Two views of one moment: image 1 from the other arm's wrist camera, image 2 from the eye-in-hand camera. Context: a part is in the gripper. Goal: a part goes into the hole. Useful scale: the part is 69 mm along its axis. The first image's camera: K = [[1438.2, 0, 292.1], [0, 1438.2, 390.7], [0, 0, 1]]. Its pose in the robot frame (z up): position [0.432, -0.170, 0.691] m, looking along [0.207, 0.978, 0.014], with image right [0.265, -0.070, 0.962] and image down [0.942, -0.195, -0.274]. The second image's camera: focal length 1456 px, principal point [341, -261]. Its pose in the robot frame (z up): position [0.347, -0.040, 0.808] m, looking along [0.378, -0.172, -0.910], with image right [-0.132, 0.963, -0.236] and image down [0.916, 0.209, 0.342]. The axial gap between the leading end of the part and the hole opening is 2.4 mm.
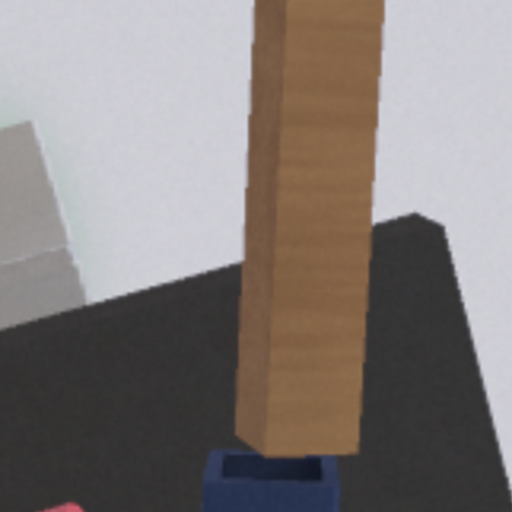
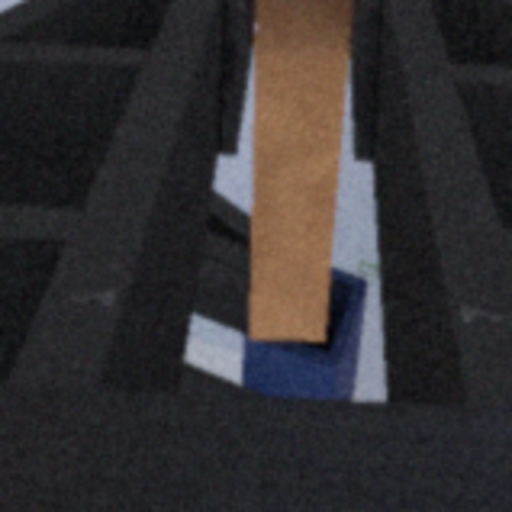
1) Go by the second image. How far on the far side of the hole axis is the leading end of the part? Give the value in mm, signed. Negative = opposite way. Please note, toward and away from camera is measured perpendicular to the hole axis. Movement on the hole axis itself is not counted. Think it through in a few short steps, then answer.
The second image: tip at [287, 304], hole at [306, 306]
The first image: tip at [295, 443], hole at [272, 467]
Let g be the gap along the axis, d the offset away from the second image's camera, and s the offset to the right in the second image
s ≈ -2.0 mm
In the second image it looks 0.1 mm out along the axis: 0.49 g + 0.87 d + 0.01 s = 0.1
In the first image it looks 1.9 mm out along the axis: 0.97 g - 0.07 d + 0.23 s = 1.9
Solving: g = 2.3 mm, d = -1.2 mm
Answer: -1.2
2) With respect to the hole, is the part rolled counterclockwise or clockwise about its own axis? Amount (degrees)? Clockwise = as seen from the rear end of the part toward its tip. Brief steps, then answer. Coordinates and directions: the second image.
Across its tip, its midline runs from [251, 304] to [324, 305]
Matched to the hole, that would run from [253, 292] to [322, 317]
So it's rolled about 20° counterclockwise
Answer: counterclockwise, 20°
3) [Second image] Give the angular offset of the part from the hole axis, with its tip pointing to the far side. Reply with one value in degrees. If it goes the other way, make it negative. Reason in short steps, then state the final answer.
If it were straight, the part would be seen about 29° from end-on
It's seen about 29° from end-on
Its rear end leans 29 - 29 = 0°
Answer: 0
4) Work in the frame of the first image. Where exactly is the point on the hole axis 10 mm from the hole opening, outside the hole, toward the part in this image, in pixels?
[276, 345]
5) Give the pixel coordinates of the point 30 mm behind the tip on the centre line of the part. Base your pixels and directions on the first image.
[315, 58]
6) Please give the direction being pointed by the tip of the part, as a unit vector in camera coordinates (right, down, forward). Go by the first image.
[-0.05, 0.98, 0.19]
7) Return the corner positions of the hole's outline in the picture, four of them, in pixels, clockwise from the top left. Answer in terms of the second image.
[284, 261], [354, 286], [329, 354], [256, 327]
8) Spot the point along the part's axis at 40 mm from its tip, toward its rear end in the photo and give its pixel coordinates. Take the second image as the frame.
[299, 67]
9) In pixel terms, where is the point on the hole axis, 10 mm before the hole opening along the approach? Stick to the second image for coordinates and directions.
[310, 255]
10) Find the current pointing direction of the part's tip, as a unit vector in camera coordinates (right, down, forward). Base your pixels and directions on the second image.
[-0.05, 0.76, 0.64]
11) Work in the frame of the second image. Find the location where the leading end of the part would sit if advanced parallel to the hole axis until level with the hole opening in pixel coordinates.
[287, 316]
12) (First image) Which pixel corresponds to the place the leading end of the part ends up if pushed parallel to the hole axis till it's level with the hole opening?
[294, 472]
